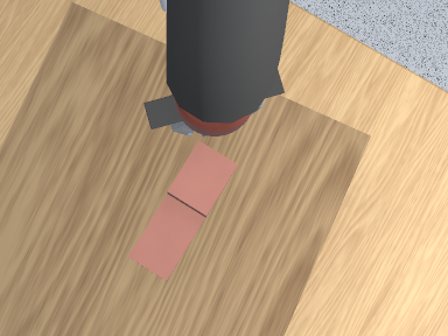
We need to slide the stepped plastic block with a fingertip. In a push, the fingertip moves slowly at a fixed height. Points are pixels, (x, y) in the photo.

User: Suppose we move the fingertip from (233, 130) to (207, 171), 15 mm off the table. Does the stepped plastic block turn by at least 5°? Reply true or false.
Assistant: false

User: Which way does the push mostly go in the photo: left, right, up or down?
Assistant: down
